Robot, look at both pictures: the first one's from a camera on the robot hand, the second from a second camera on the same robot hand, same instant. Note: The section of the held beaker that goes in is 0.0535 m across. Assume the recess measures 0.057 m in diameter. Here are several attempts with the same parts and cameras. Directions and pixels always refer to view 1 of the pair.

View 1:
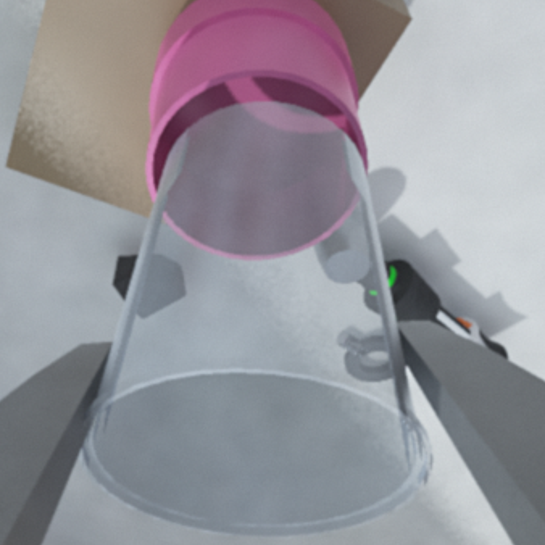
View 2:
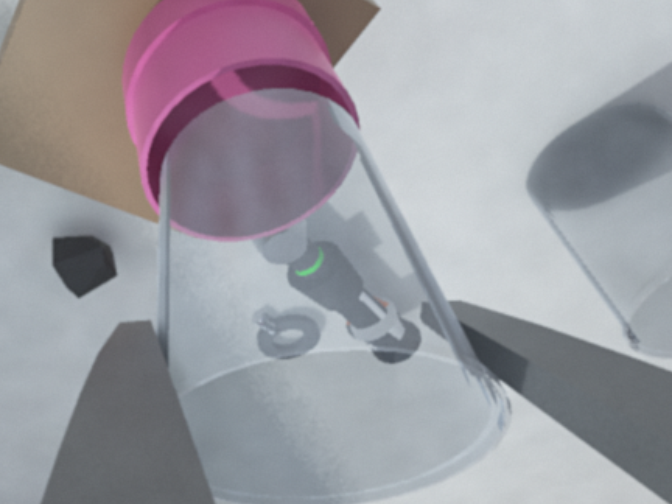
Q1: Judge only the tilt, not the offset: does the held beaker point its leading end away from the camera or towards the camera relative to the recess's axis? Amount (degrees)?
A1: Towards, 4.0 degrees
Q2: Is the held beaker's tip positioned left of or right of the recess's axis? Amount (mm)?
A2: Right, 2 mm
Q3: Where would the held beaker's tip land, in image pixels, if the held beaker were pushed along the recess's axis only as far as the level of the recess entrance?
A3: (262, 176)

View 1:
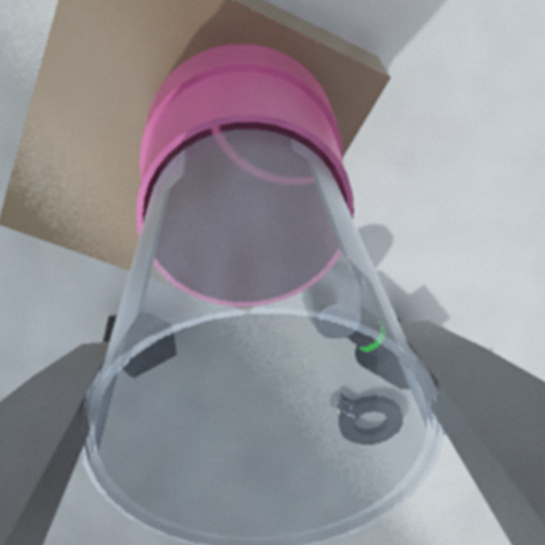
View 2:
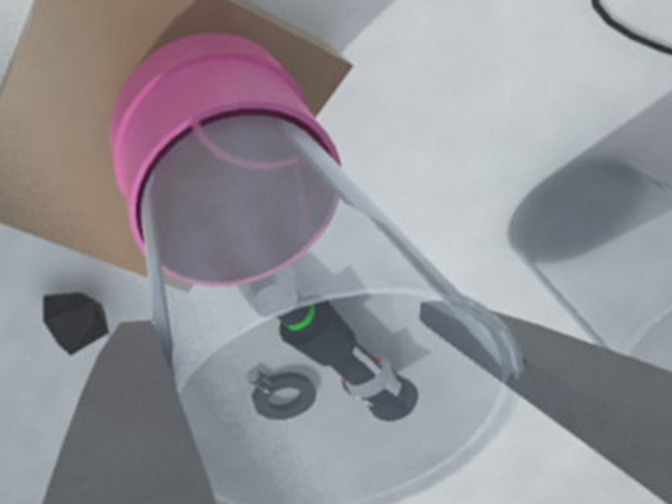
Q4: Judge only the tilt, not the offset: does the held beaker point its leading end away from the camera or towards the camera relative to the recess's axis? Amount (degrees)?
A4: 0.0 degrees
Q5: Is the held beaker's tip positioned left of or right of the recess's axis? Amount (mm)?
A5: 0 mm
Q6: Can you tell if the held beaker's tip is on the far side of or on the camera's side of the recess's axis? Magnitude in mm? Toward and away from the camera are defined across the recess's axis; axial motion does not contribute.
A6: 0 mm
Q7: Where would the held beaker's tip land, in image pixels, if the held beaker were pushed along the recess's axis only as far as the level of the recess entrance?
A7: (245, 220)

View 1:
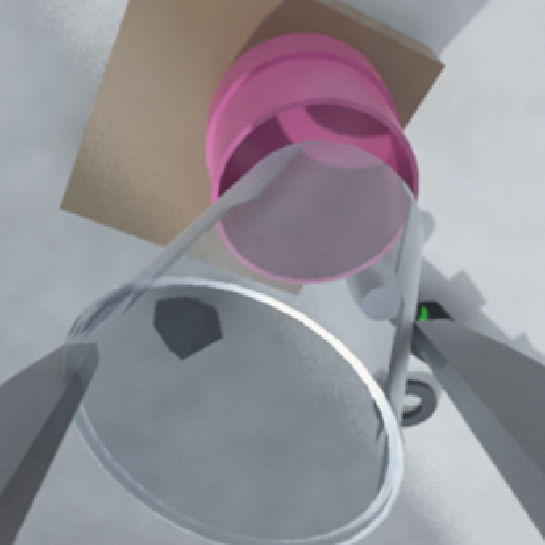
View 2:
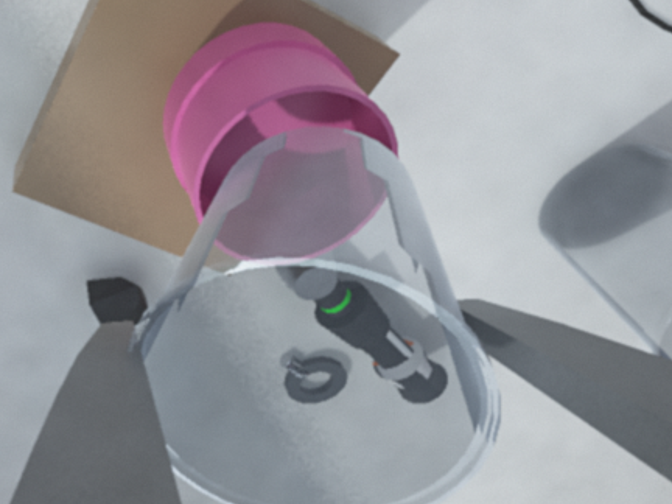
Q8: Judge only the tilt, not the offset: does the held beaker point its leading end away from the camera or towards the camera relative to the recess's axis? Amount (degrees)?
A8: Away, 9.7 degrees
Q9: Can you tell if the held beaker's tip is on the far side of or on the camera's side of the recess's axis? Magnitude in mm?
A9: Far side, 3 mm
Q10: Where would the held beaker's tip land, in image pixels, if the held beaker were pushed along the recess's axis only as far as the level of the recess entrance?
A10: (316, 208)

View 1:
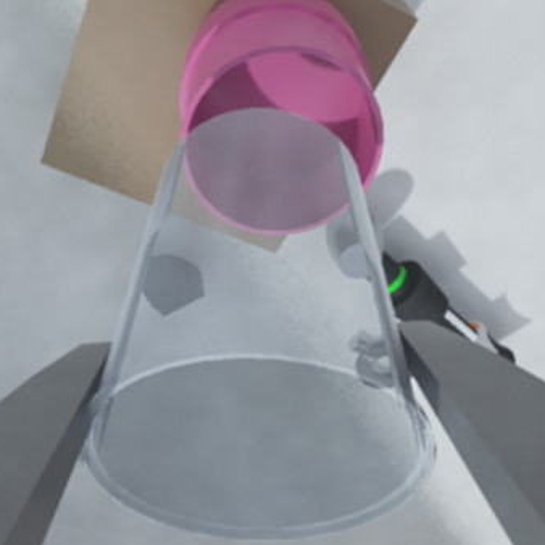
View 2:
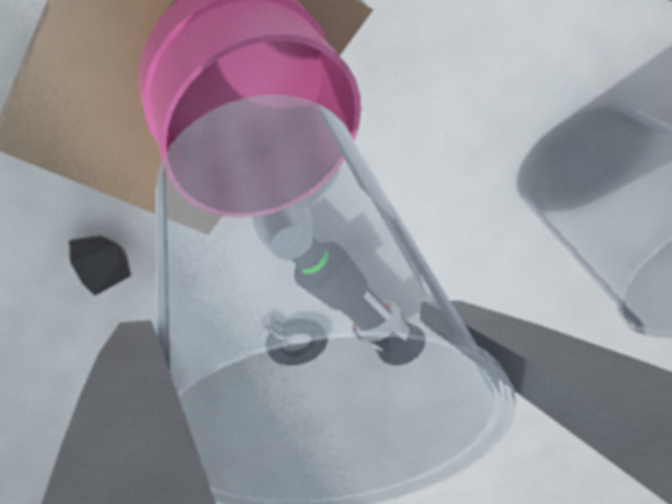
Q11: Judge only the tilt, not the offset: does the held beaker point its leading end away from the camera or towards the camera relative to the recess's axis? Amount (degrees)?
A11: Towards, 6.3 degrees
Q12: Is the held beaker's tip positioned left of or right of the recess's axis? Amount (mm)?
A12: Left, 8 mm
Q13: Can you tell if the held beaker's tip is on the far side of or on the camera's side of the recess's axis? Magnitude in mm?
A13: 0 mm
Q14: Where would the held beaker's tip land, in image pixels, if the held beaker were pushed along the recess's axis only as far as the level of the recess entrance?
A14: (256, 154)

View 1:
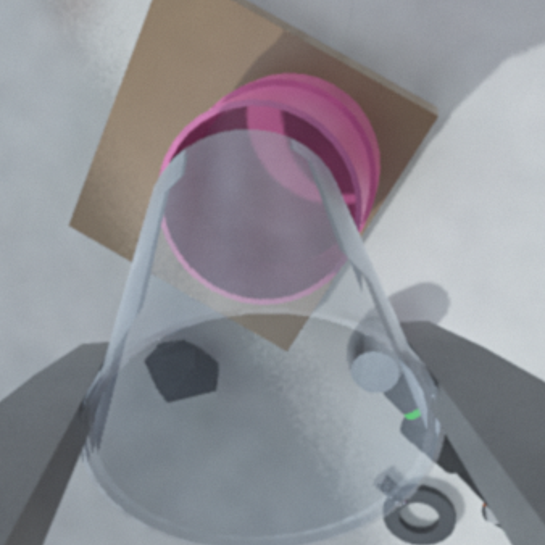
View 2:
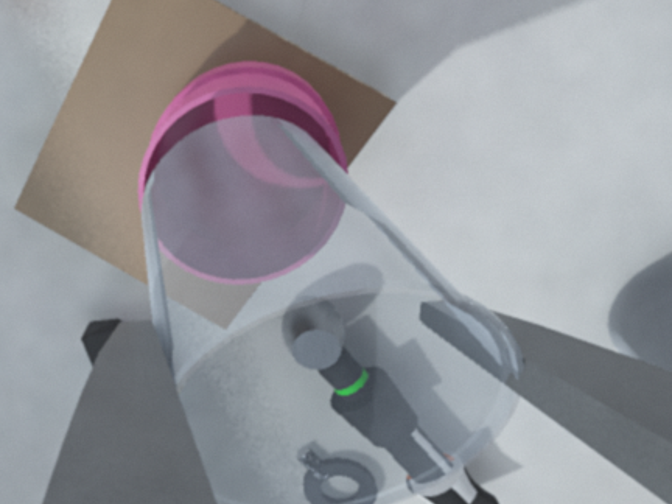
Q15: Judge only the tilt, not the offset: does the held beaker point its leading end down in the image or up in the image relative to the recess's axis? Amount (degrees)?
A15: Up, 12.9 degrees
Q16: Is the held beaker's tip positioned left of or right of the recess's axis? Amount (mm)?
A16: Left, 1 mm
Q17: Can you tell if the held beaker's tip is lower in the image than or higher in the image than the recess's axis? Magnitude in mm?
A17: Lower, 1 mm
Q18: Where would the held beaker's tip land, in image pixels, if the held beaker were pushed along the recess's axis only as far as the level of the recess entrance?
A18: (252, 212)

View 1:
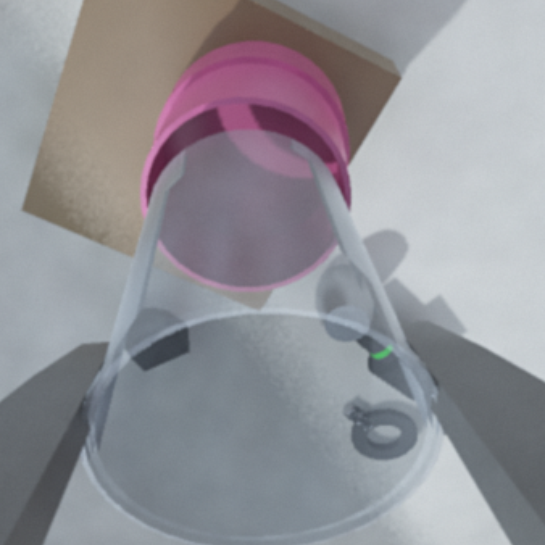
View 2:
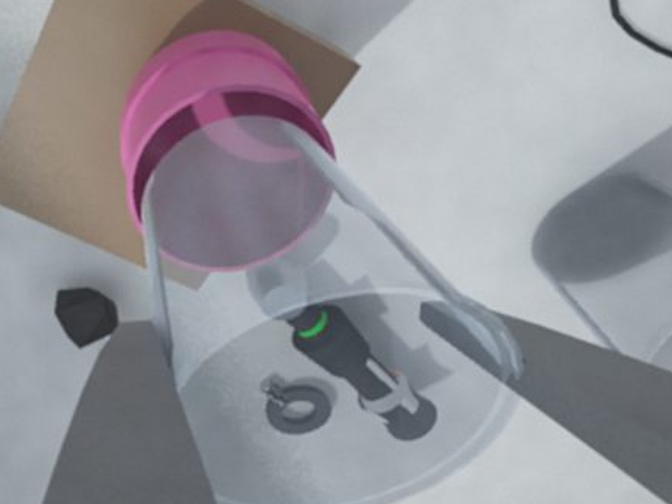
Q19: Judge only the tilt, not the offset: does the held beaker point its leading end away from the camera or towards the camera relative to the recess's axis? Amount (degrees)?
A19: Towards, 2.6 degrees
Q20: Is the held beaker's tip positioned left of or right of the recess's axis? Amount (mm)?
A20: Right, 1 mm
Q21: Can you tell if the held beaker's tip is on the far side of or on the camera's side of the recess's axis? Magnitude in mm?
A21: Far side, 2 mm
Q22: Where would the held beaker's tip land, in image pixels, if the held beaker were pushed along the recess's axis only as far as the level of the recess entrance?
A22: (246, 208)
